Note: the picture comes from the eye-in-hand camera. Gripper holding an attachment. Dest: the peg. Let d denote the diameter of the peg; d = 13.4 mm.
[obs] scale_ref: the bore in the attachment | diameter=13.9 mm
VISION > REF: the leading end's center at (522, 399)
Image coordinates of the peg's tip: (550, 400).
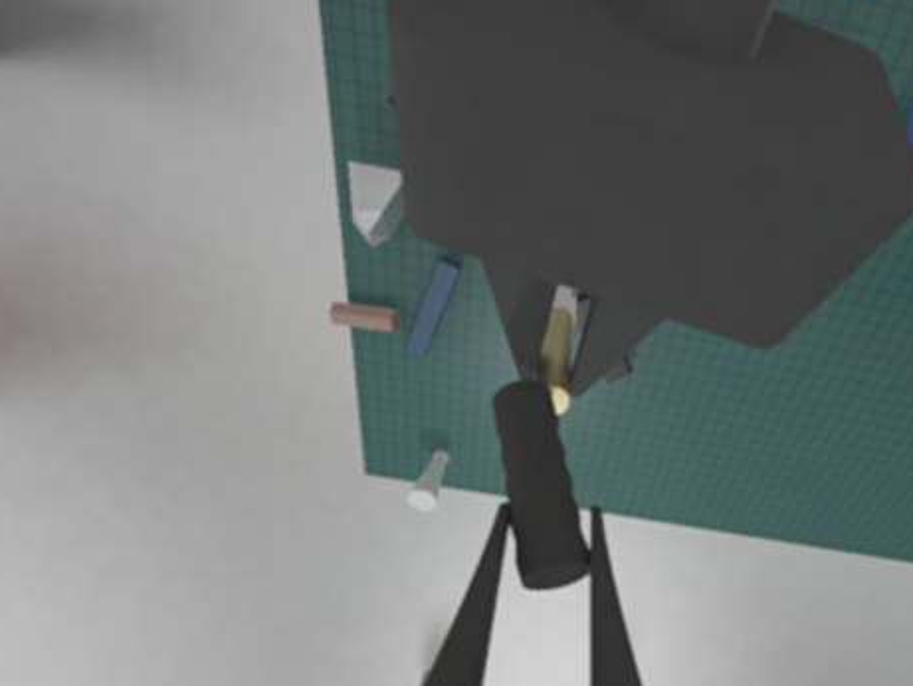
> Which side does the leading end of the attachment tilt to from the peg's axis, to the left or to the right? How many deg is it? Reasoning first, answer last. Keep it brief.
Leading end at (522, 399)
50 mm back along its center line: (548, 532)
If it were straight, that would be at (500, 516)
The difference has a component of 49.3 px to the right
At about 3.65 px/mm, that's 49.3 / 3.65 = 13.5 mm
Its back end leans asin(13.5 / 50) = 16° that way, so its leading end points to the left
Final answer: left, 16 deg
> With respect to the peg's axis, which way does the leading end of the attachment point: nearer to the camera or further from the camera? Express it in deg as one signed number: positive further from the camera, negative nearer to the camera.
-9
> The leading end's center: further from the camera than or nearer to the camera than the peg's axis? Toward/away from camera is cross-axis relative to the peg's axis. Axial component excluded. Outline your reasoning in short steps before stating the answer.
Leading end at (522, 399), peg at (550, 400)
Gap along the axis ≈ 5.1 mm
Pushed straight on, it lands at (524, 390)
Its miss has a component of 6.3 px nearer to the camera
Scale that way ≈ 2.17 px/mm
Offset = 6.3 / 2.17 = 2.9 mm
Final answer: nearer
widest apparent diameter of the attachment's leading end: 61 px
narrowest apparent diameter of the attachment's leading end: 39 px
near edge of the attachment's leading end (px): (526, 378)
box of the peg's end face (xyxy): [532, 386, 568, 414]
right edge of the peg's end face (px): (568, 403)
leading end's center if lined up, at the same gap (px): (549, 409)
